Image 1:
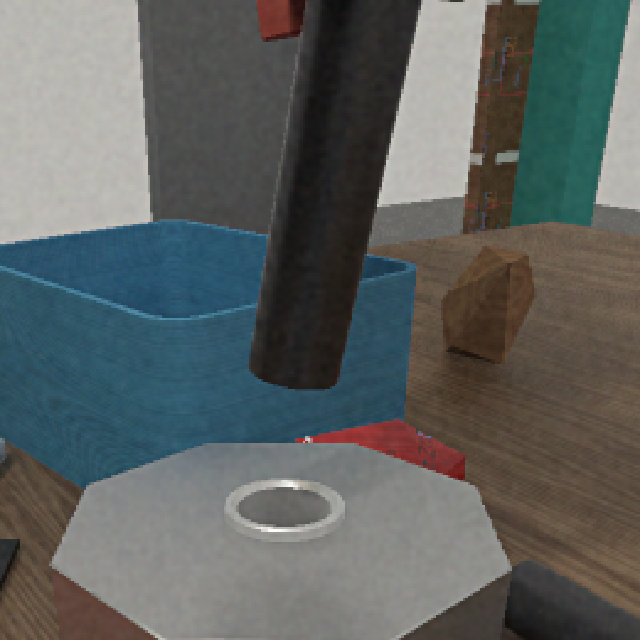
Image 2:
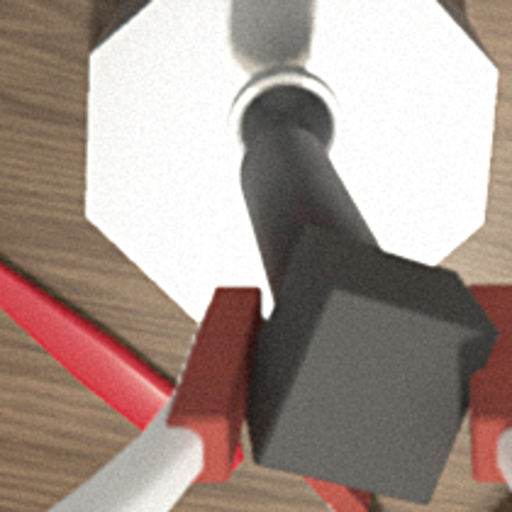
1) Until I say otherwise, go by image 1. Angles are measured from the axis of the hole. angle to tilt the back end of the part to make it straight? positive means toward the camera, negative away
-2°
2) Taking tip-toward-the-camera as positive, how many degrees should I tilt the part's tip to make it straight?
2 degrees
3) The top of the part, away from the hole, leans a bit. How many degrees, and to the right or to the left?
10° to the right
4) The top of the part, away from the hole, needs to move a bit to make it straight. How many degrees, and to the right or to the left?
10° to the left
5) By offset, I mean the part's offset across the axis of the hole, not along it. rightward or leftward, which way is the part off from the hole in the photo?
rightward
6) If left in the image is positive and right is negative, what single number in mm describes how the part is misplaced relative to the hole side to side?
-1 mm
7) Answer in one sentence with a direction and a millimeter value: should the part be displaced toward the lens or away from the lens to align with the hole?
It should be displaced 2 mm toward the lens.
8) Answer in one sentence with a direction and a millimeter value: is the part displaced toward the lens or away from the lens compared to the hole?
It is displaced 2 mm away from the lens.
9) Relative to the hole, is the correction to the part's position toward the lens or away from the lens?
Toward the lens
